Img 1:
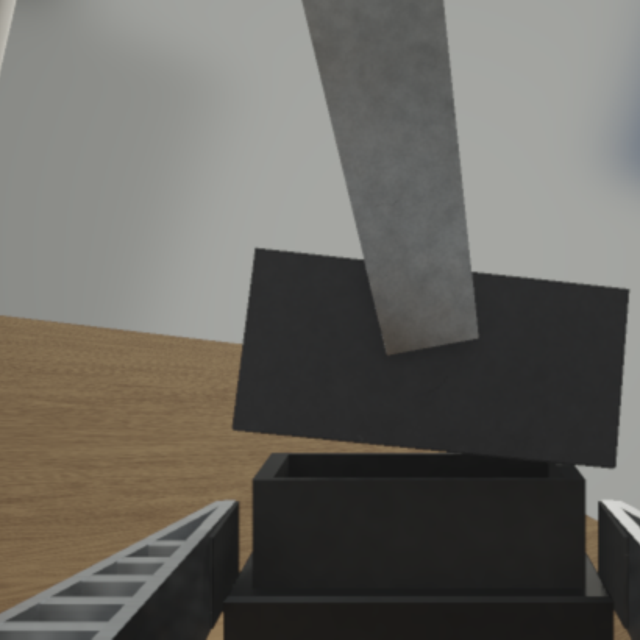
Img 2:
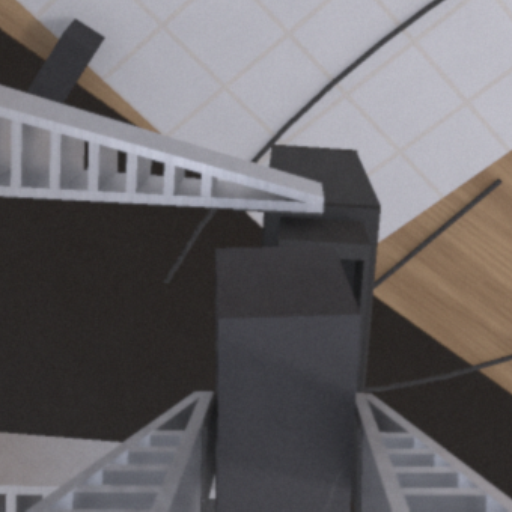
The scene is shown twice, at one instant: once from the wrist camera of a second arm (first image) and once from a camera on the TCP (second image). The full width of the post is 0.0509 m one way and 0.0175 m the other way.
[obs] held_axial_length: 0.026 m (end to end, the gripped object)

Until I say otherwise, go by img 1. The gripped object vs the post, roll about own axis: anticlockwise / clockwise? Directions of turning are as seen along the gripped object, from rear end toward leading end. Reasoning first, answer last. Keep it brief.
Across its leading end, its midline runs from (243, 423) to (596, 459)
Matched to the post, that would run from (244, 422) to (598, 460)
So it's rolled about 3° anticlockwise
Final answer: anticlockwise

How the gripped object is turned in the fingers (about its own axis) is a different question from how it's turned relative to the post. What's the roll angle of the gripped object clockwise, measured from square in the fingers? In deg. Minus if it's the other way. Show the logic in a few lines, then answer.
Across its leading end, its midline runs from (243, 423) to (596, 459)
Square in the fingers, that would run from (242, 423) to (596, 459)
So it's rolled about 0°
Final answer: 0

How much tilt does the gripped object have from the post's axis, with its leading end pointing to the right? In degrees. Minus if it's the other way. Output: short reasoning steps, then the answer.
Leading end at (421, 441)
10 mm back along its center line: (428, 376)
If it were straight, that would be at (421, 376)
The difference has a component of 6.8 px to the right
At about 6.51 px/mm, that's 6.8 / 6.51 = 1.0 mm
Its rear end leans asin(1.0 / 10) = 6° that way, so its leading end points to the left
Final answer: -6

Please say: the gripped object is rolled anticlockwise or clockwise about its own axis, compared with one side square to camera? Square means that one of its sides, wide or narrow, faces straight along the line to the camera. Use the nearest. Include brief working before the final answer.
Across its leading end, its midline runs from (243, 423) to (596, 459)
Square to the camera, that would run from (245, 422) to (599, 461)
So it's rolled about 4° anticlockwise
Final answer: anticlockwise

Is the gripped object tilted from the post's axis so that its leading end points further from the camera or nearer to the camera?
nearer

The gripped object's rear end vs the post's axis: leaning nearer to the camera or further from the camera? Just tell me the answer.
further

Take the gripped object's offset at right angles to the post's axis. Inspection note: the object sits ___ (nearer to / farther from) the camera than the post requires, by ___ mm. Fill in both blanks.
Nearer to, 8.2 mm
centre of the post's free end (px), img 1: (418, 465)
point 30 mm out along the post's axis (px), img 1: (418, 280)
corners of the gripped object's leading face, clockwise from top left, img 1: (231, 430), (252, 417), (579, 450), (615, 469)
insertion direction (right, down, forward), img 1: [0.00, 1.00, 0.00]
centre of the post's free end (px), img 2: (315, 368)
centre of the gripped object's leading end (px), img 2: (271, 381)
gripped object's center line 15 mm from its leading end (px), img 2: (279, 431)
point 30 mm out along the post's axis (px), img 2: (320, 454)
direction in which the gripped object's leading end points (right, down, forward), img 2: [-0.13, -0.27, 0.95]
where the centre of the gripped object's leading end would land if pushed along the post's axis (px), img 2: (272, 368)
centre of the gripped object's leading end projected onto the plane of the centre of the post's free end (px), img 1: (421, 478)

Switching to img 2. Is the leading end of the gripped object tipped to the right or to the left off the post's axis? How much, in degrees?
6° left
